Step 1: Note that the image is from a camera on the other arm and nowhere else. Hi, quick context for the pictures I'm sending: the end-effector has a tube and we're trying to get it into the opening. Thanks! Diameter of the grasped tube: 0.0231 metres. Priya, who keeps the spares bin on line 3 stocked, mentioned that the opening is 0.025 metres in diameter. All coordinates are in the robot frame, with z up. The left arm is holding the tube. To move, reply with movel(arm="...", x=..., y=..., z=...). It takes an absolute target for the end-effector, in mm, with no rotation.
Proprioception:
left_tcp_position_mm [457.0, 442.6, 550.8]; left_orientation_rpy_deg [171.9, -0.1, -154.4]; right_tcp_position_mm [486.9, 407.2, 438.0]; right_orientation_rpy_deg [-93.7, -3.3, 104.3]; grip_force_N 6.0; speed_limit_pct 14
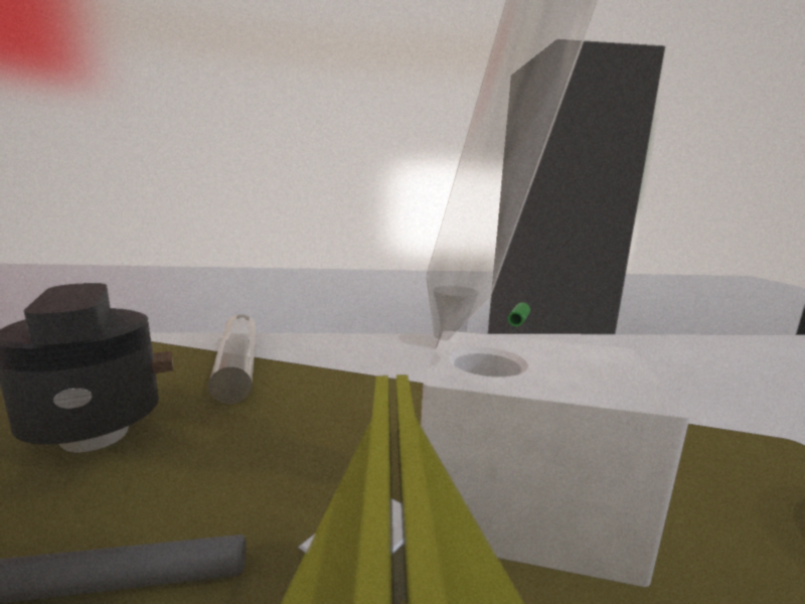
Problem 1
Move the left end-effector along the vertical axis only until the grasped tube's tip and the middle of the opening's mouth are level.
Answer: movel(arm="left", x=457.0, y=442.6, z=541.0)
